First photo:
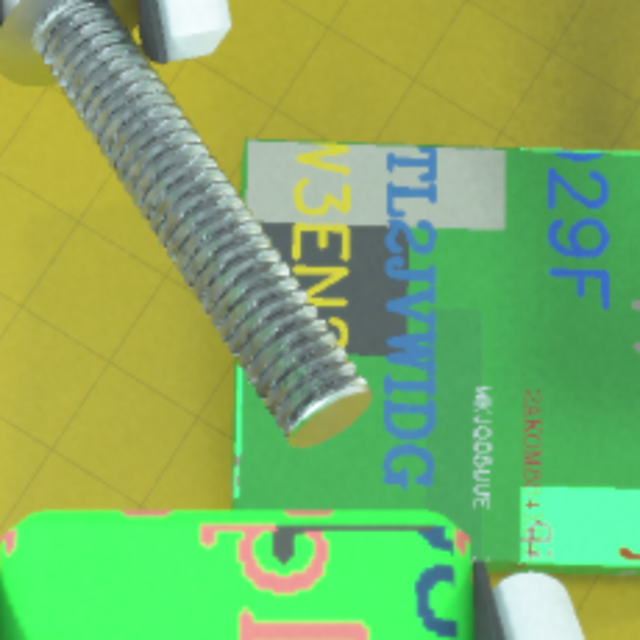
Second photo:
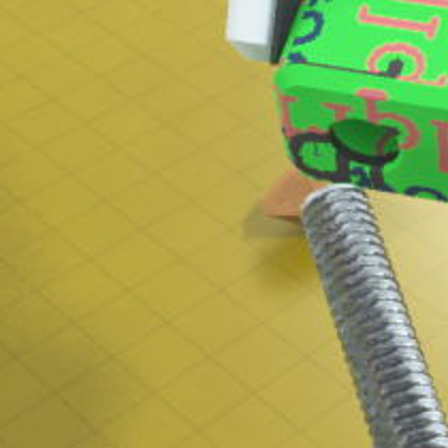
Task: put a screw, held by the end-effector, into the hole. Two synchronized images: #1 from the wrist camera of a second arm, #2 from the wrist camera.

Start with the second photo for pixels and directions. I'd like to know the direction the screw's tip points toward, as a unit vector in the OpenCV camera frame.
[-0.30, -0.84, 0.45]
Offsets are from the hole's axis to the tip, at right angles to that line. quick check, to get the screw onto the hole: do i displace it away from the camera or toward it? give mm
away from the camera, 1.7 mm
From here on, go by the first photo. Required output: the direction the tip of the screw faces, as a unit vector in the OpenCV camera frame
[0.50, 0.79, -0.36]
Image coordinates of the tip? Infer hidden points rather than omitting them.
x=332, y=420
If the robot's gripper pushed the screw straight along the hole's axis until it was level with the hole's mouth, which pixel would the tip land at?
x=335, y=540
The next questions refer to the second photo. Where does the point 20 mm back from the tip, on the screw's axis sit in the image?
x=384, y=356
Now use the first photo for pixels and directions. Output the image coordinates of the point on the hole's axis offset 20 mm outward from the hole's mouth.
x=320, y=316
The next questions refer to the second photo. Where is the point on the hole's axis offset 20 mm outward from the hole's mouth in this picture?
x=316, y=290
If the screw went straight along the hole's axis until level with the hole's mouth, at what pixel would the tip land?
x=355, y=134
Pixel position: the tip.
x=333, y=204
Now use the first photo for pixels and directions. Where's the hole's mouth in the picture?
x=325, y=548
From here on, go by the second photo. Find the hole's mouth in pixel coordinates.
x=362, y=146
